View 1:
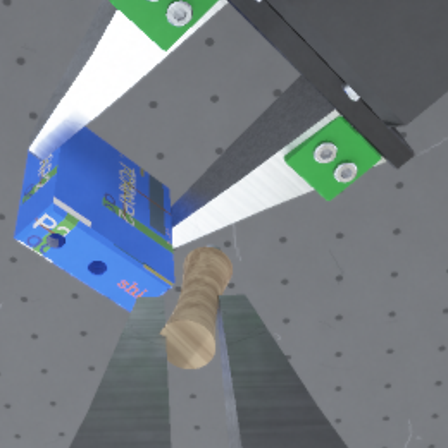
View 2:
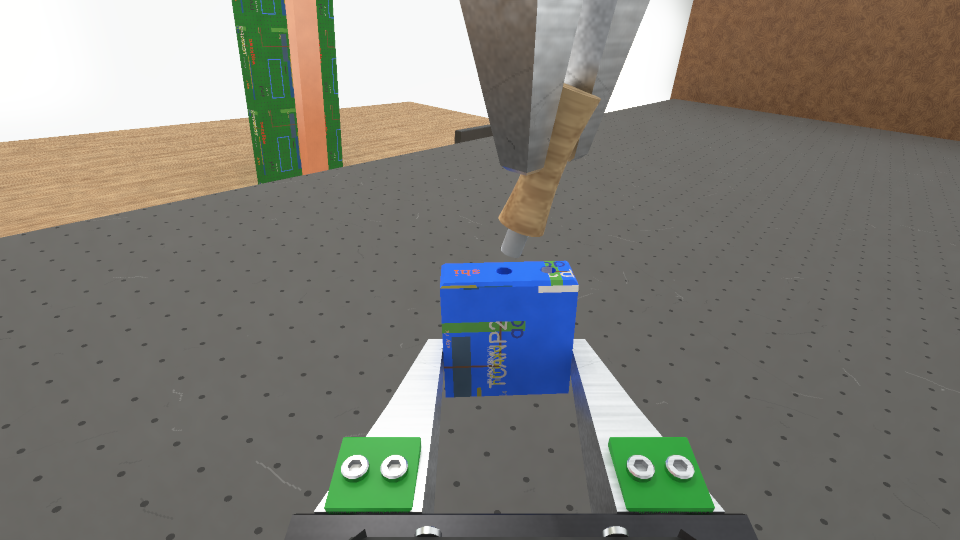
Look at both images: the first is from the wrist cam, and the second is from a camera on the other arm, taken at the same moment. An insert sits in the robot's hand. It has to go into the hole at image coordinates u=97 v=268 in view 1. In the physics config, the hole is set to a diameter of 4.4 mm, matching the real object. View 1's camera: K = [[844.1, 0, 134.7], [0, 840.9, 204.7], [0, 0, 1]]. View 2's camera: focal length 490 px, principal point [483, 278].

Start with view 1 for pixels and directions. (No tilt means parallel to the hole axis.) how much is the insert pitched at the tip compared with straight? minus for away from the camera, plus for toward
-15°

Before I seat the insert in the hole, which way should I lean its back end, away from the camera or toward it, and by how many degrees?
Away from the camera, by 15 degrees.

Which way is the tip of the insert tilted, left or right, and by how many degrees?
Right, 12 degrees

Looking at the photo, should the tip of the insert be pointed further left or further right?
It should be pointed further left.

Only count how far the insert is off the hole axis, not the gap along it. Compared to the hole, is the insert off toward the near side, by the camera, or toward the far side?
Toward the near side, 23 mm.

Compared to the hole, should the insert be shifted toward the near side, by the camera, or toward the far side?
Toward the far side, 23 mm.

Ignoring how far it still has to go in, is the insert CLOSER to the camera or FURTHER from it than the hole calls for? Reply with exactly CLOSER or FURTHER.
CLOSER

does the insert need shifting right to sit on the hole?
no

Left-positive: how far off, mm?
-24 mm

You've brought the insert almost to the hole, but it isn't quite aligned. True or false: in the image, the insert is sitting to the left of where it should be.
False
